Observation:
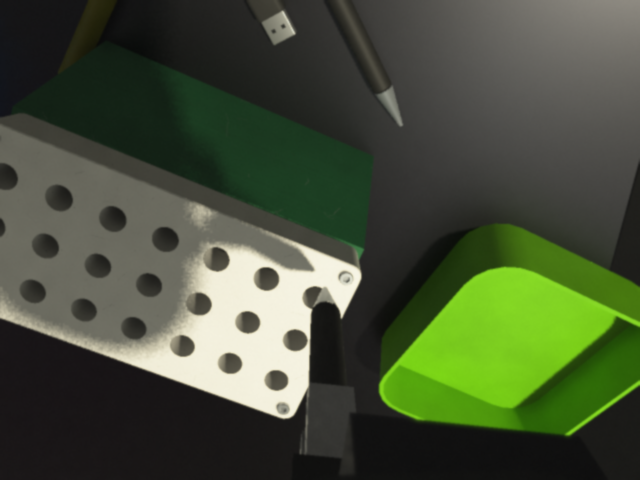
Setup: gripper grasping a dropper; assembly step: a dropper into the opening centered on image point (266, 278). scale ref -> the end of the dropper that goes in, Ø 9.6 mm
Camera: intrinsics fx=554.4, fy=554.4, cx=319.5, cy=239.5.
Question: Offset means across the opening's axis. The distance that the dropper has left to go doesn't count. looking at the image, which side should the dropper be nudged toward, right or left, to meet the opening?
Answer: left

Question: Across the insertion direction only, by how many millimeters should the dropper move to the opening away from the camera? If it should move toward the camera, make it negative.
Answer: +4.1 mm

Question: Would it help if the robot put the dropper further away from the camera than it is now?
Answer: Yes

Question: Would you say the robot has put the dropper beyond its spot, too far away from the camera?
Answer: No

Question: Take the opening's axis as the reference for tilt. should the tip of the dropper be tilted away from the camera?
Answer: no
